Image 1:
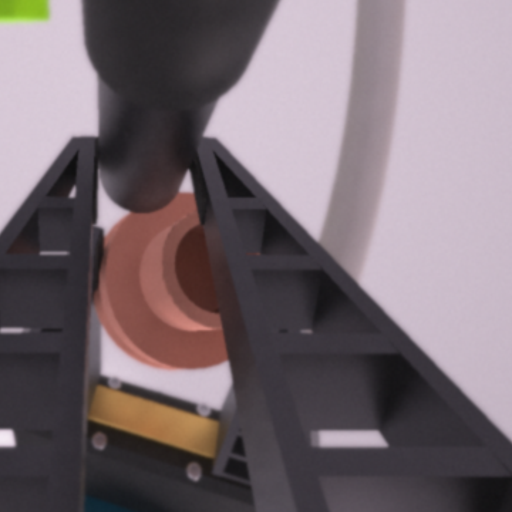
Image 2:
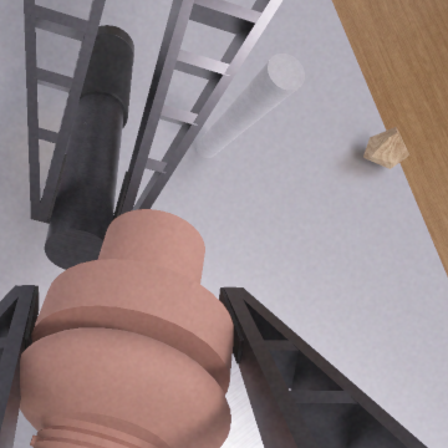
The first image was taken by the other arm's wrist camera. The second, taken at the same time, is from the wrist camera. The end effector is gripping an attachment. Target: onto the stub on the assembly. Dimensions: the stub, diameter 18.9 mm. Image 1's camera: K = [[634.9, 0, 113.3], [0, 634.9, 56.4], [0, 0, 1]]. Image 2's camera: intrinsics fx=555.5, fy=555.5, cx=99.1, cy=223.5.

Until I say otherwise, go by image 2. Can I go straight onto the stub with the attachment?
Not yet. Tilt the attachment's tail end 8 degrees right, pivoting on its leading end. Shift the attachment 21.0 mm left and 15.0 mm to the far side. Then push it straight on.
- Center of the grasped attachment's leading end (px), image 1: (217, 266)
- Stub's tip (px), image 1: (141, 171)
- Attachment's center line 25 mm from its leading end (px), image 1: (188, 276)
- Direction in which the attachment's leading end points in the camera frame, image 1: [0.16, -0.40, -0.90]
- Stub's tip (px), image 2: (76, 251)
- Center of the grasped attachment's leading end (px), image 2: (154, 244)
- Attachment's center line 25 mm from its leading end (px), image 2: (136, 324)
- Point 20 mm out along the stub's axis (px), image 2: (67, 309)
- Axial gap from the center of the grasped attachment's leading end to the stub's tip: 7.5 mm
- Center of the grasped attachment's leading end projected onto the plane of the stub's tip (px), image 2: (155, 223)
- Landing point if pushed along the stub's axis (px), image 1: (223, 261)
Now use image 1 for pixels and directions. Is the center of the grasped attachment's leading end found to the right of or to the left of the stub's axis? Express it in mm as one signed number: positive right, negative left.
+17.0
